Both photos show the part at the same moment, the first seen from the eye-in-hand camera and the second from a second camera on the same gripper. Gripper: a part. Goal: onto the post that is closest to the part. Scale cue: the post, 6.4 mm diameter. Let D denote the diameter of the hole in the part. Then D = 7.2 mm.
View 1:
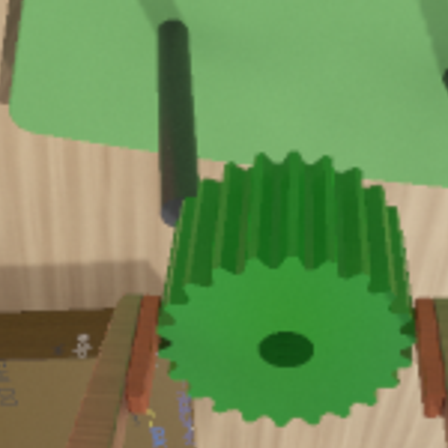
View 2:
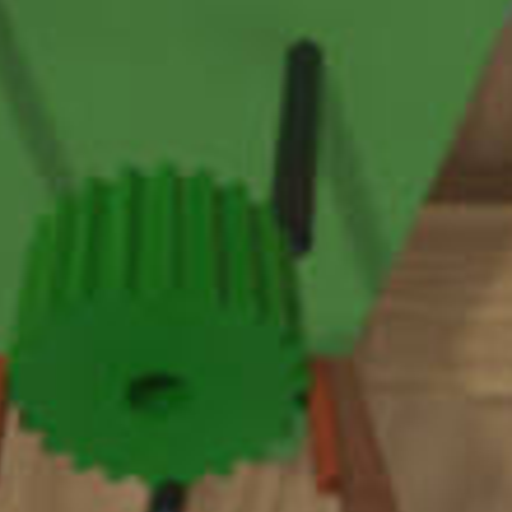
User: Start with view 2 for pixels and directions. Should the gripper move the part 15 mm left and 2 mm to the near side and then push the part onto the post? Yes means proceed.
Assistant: No. That move goes the wrong way. Tilt the part's tail end 8 deg left, pivoting on its leading end. Shift the part 15 mm right and 2 mm to the near side. Then slide it straight on.
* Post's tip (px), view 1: [181, 213]
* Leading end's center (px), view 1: [288, 241]
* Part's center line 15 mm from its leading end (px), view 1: [286, 315]
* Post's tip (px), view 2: [288, 240]
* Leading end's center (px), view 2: [160, 270]
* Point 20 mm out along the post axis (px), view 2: [278, 343]
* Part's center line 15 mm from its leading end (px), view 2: [158, 355]
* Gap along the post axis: 8 mm
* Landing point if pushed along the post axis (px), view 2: [170, 232]
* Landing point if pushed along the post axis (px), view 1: [282, 205]

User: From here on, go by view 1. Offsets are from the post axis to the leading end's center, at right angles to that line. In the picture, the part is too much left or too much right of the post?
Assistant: Too much right

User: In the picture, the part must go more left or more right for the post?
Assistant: More left
